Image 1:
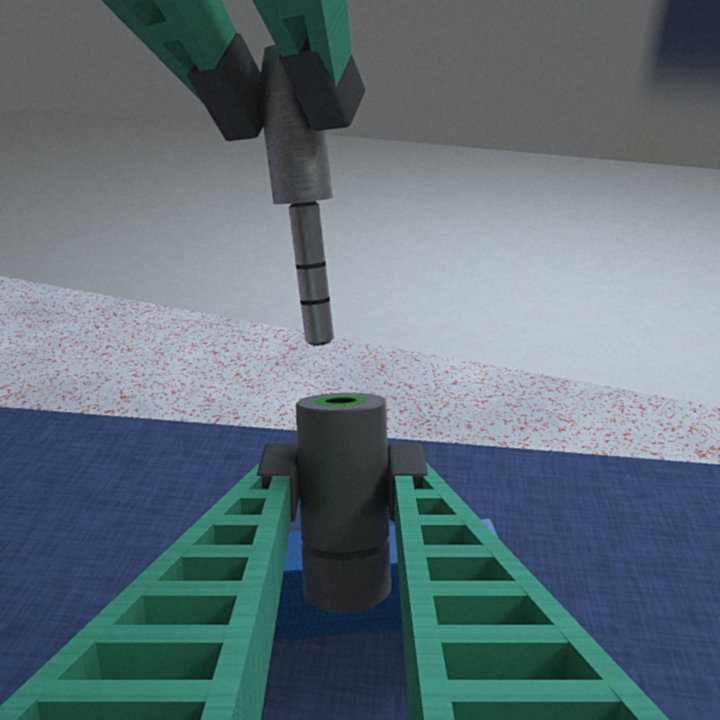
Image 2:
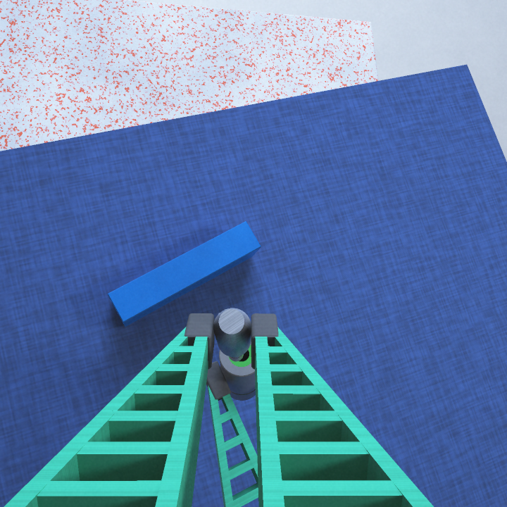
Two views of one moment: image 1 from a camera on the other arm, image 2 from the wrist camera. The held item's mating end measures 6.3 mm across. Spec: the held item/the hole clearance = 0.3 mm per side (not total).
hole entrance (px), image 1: (340, 400)
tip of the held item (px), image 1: (320, 343)
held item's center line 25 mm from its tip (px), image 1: (306, 225)
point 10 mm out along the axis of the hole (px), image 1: (339, 355)
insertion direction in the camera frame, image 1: [0.03, 0.99, 0.14]
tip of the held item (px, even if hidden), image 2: (236, 354)
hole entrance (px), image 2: (241, 354)
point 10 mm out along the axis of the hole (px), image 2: (241, 346)
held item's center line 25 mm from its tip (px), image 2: (234, 342)
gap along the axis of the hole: 13 mm
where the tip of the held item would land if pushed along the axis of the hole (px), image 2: (236, 363)
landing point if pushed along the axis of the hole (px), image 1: (322, 403)
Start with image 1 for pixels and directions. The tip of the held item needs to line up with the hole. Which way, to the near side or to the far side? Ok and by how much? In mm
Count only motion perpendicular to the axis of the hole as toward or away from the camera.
3 mm to the far side
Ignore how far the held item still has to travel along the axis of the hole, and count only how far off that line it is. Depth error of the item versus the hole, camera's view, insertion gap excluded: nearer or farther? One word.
nearer
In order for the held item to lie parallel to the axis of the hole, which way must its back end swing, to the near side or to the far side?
far side
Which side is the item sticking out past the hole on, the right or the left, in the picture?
left
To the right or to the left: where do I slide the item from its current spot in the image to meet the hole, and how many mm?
To the right, 4 mm
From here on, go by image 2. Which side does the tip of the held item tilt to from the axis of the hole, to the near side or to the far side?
far side
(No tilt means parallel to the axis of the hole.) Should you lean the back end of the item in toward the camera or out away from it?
away
